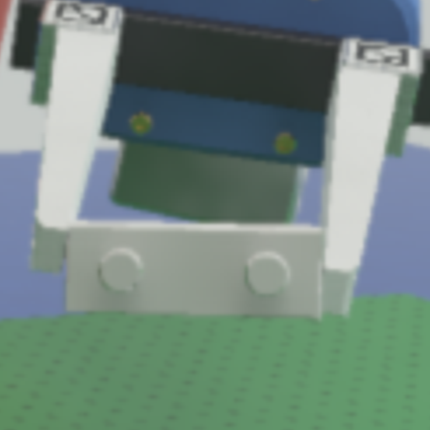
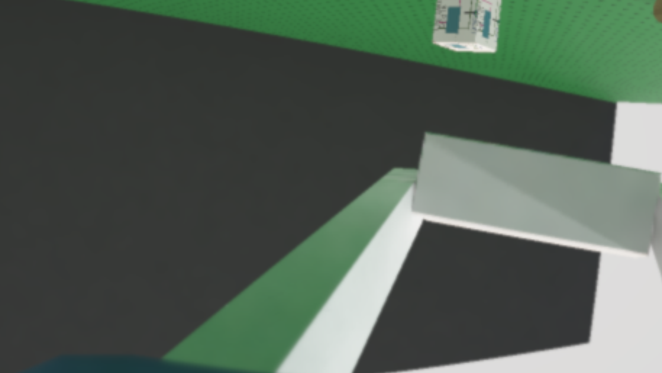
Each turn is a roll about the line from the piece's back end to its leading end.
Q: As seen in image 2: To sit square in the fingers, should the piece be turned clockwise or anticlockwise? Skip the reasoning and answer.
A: anticlockwise
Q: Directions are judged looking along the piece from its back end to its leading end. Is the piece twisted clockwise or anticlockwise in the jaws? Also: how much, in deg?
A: clockwise, 7°
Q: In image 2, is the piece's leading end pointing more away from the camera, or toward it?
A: away
